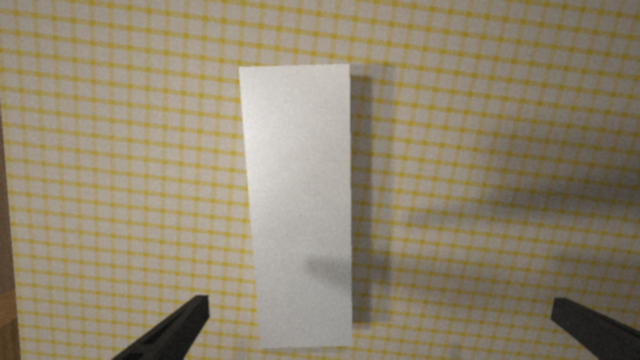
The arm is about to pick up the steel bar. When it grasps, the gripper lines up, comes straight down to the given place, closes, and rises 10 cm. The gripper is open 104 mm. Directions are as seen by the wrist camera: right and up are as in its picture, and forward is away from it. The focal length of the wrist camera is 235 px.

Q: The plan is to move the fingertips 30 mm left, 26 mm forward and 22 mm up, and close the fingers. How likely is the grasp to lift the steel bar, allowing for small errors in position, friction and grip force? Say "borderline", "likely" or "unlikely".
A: unlikely

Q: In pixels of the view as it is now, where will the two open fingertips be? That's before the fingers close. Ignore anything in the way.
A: (166, 219) and (417, 221)

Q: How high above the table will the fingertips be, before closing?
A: 22 mm
